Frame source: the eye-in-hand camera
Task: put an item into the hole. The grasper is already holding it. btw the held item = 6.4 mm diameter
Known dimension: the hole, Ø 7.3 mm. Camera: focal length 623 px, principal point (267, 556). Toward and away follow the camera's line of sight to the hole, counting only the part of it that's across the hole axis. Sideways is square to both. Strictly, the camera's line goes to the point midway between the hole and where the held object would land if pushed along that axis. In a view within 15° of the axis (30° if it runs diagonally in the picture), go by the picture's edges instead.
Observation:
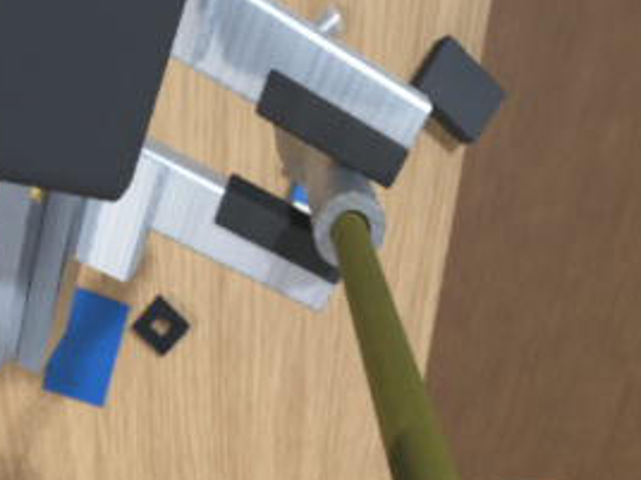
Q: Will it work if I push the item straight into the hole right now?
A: Yes. It's lined up and straight, so guide it straight in.
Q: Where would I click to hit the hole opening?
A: (350, 231)
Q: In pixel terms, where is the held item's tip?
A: (348, 231)
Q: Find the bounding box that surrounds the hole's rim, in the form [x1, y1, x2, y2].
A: [330, 209, 370, 252]
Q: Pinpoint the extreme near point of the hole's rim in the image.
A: (344, 211)
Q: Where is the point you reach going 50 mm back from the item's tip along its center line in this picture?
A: (394, 381)
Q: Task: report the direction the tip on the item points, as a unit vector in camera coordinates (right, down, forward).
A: [-0.02, -0.73, 0.68]
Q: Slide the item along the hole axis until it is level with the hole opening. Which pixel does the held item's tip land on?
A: (348, 230)
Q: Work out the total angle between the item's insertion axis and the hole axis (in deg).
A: 0°
